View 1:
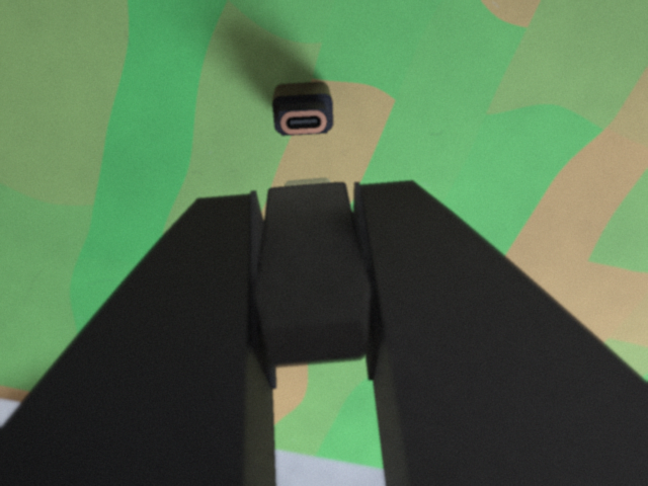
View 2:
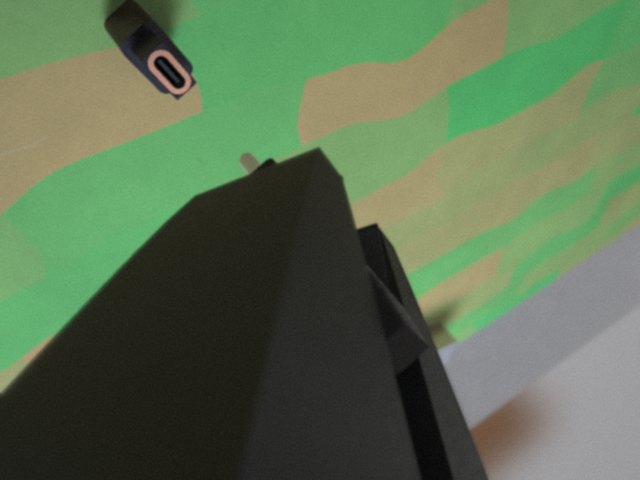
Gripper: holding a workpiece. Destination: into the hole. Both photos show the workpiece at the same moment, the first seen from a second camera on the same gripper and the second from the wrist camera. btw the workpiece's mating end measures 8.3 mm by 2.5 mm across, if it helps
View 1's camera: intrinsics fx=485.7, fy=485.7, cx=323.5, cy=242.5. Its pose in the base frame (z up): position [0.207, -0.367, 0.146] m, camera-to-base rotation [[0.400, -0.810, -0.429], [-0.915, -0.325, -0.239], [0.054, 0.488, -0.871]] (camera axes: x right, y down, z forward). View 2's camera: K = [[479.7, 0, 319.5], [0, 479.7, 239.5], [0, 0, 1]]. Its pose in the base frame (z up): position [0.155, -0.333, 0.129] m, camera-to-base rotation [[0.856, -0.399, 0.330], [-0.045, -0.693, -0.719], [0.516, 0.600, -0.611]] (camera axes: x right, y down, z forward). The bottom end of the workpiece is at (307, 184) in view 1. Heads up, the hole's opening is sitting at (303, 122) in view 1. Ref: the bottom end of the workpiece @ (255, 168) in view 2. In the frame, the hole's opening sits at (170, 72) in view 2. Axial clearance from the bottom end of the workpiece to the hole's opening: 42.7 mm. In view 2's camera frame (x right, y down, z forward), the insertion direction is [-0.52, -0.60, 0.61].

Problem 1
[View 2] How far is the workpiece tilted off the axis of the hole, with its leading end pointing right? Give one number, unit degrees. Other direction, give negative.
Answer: 1
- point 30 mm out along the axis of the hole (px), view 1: (306, 163)
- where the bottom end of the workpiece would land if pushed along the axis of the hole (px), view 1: (303, 119)

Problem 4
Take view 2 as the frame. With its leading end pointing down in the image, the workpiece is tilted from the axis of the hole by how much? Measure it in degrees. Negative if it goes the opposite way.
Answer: 0
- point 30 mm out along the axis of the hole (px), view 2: (222, 135)
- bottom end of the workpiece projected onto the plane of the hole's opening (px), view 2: (172, 70)
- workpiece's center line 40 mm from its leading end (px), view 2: (397, 346)

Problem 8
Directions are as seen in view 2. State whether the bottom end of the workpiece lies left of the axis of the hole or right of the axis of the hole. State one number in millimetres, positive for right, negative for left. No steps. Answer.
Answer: 0.6
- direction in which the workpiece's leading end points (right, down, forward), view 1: [-0.05, -0.51, 0.86]

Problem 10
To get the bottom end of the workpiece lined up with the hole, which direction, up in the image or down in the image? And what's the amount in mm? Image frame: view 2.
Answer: down, 0.4 mm

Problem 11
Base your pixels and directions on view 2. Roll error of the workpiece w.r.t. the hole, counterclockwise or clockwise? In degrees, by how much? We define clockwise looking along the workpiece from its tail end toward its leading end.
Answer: counterclockwise, 1°
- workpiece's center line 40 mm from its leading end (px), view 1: (315, 340)

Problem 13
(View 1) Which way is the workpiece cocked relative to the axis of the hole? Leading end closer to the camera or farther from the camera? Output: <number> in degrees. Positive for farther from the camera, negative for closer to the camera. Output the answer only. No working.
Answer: -1
